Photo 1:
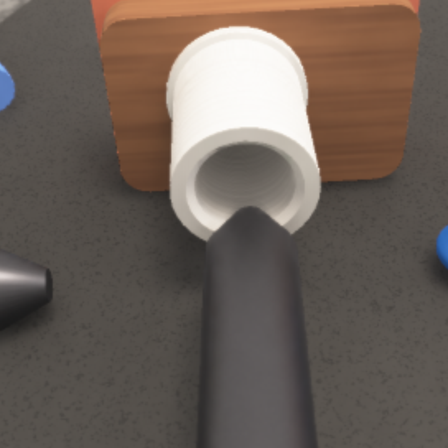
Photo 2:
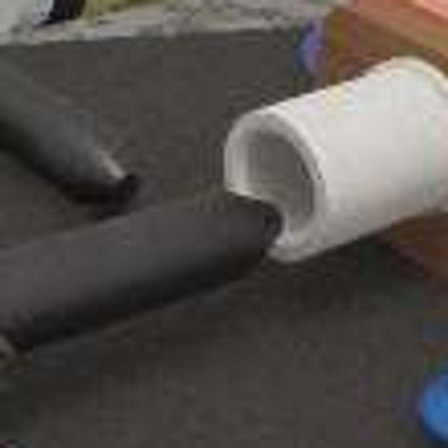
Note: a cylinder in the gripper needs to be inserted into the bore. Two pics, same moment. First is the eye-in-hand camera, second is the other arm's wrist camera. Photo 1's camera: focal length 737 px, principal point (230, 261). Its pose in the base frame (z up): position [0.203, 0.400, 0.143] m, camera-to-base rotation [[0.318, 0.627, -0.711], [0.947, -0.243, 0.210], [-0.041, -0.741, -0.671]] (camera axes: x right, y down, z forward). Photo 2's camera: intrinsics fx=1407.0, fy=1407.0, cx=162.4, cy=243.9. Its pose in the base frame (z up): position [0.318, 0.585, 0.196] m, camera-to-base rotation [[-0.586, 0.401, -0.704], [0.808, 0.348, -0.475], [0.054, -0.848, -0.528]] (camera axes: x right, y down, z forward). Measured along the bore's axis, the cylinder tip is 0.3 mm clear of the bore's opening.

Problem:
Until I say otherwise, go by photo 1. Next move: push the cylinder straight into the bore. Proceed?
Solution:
No. Tilt the cylinder's back end 2° right, pivoting on its tip. Move the cylinder 8.6 mm to the near side. Then slide it straight in.
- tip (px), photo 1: (250, 220)
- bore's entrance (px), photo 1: (245, 191)
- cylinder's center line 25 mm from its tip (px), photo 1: (252, 289)
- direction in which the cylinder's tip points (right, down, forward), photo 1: [0.00, -0.66, 0.75]
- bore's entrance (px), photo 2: (273, 187)
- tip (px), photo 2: (271, 220)
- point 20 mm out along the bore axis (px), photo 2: (206, 210)
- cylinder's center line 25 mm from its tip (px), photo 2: (186, 247)
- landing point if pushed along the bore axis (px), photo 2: (272, 220)
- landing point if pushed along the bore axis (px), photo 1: (249, 219)
